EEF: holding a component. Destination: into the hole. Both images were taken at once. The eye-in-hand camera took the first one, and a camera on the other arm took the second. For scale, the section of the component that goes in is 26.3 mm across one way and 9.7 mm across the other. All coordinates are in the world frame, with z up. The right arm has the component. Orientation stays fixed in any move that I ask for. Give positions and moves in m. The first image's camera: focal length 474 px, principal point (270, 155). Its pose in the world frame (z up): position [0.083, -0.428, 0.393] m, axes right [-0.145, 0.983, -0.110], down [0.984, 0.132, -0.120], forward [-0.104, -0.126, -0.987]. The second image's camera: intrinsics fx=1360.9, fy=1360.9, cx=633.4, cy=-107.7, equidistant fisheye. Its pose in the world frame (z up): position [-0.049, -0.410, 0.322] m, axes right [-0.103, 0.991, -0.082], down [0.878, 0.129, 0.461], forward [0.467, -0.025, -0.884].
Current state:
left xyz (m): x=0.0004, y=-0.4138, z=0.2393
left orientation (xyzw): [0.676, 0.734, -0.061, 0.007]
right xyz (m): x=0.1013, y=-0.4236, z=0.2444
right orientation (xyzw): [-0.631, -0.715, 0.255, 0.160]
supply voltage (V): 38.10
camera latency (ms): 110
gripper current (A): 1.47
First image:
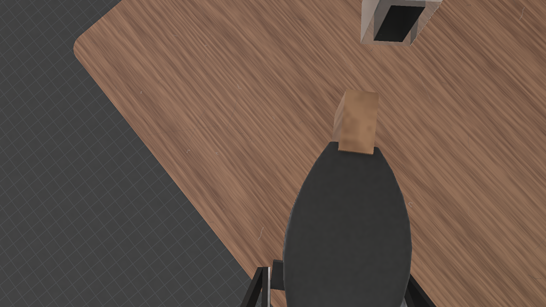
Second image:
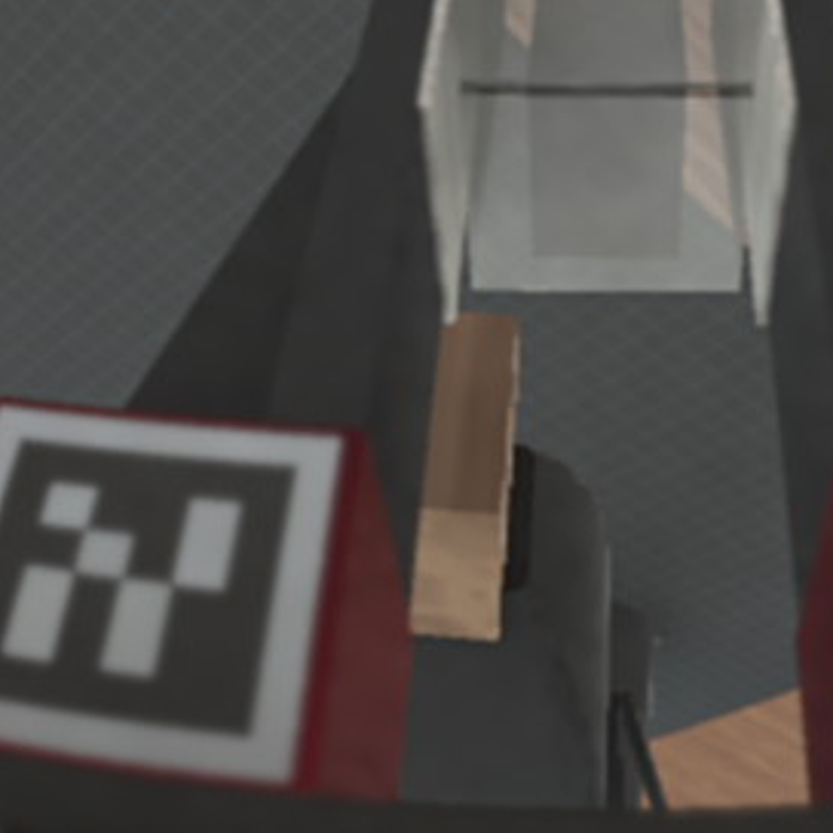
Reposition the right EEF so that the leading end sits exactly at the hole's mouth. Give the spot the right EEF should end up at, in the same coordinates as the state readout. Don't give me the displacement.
x=0.0727, y=-0.4132, z=0.2400
